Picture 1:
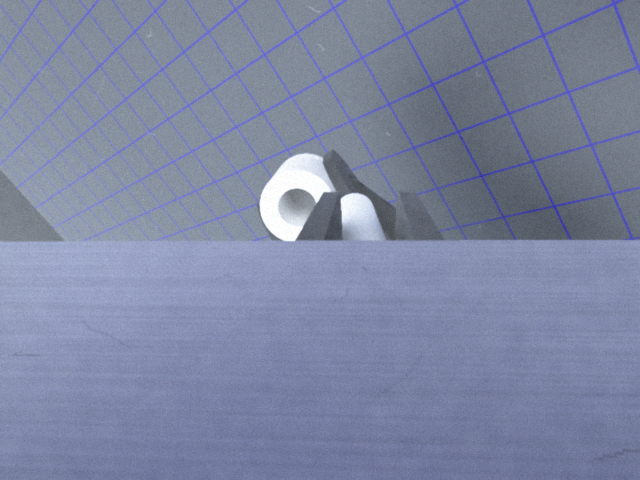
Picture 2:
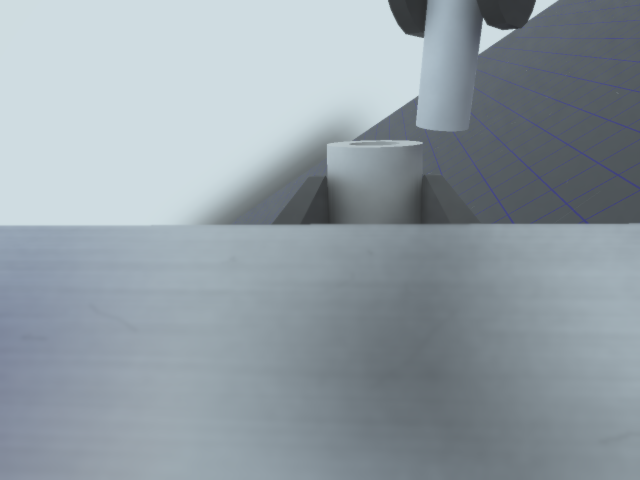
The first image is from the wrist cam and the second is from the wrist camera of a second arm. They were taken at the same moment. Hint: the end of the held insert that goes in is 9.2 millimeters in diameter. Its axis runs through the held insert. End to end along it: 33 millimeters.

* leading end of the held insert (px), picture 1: (354,211)
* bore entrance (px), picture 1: (297,207)
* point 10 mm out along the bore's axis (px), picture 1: (291,219)
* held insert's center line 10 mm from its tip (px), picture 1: (359,227)
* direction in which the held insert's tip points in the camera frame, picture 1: [-0.04, -0.40, 0.92]
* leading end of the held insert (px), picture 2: (441,126)
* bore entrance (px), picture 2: (374,143)
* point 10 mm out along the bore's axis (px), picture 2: (374,90)
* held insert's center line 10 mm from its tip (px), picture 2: (448,67)
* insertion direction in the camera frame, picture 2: [0.03, 0.97, 0.25]
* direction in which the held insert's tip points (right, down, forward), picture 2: [-0.03, 0.93, 0.38]
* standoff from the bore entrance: 3 mm
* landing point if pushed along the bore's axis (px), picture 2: (441,145)
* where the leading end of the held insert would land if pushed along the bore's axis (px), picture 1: (354,207)

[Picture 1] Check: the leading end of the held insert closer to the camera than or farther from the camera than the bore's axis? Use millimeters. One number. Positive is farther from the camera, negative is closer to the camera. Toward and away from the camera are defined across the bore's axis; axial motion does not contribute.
-4

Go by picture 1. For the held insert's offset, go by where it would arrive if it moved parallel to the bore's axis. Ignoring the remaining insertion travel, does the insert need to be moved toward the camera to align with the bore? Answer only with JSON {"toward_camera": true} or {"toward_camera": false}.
{"toward_camera": false}

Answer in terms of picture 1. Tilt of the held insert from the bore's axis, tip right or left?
left

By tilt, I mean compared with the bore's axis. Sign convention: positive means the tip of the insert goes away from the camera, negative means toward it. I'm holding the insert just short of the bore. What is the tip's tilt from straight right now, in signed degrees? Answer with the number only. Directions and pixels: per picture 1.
-2

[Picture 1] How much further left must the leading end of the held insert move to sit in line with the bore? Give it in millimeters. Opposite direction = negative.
14

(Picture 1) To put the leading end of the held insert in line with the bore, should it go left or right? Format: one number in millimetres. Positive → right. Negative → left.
-14
